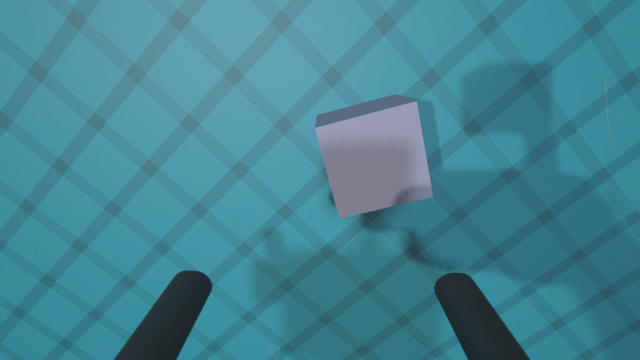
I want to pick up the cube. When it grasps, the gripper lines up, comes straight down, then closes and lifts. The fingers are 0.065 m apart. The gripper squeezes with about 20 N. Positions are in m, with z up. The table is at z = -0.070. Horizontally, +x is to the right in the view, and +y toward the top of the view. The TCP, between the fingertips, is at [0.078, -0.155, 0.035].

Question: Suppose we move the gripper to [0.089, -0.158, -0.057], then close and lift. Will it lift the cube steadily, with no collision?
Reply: No

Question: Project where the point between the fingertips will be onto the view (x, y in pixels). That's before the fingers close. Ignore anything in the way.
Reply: [343, 188]

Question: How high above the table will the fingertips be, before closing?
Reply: 0.013 m
